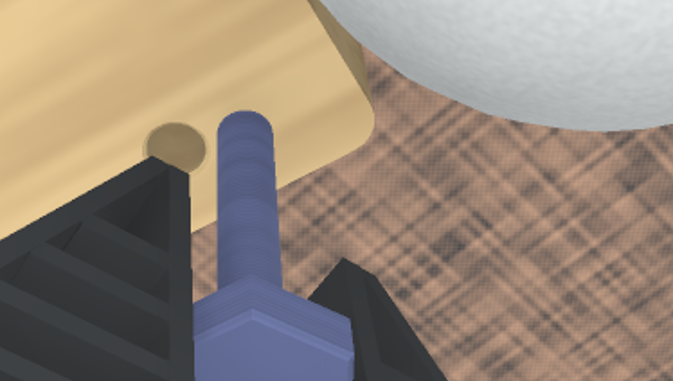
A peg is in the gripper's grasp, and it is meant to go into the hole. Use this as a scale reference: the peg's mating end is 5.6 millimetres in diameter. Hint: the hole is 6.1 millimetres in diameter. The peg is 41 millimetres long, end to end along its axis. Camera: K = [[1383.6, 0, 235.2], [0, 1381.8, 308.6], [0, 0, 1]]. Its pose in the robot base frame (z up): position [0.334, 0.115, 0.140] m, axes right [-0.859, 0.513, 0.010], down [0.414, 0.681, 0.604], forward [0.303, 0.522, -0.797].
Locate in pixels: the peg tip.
[244, 135]
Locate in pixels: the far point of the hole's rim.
[176, 177]
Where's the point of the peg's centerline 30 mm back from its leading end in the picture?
[250, 319]
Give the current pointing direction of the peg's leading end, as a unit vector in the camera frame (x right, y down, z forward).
[-0.01, -0.60, 0.80]
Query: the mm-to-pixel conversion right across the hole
9.8
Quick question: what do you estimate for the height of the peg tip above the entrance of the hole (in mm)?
2.8 mm
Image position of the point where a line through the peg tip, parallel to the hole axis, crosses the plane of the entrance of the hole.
[244, 121]
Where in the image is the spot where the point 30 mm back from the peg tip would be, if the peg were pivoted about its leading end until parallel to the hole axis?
[250, 319]
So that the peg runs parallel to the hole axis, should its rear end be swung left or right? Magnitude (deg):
0 degrees
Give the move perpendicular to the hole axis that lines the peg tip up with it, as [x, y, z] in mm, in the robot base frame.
[7.8, -0.5, 0.0]
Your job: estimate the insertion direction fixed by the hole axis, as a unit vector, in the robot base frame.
[0.00, 0.00, -1.00]
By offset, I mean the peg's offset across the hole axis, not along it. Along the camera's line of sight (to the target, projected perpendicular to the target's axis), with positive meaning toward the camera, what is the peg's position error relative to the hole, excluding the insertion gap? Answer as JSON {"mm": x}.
{"mm": 3.7}
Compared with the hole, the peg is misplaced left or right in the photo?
Right
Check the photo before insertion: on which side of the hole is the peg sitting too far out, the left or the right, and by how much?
The right, 6.9 mm
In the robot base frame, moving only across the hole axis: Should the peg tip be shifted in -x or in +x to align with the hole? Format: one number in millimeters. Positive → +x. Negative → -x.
7.8
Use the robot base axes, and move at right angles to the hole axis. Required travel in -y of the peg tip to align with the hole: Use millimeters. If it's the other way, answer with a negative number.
0.5
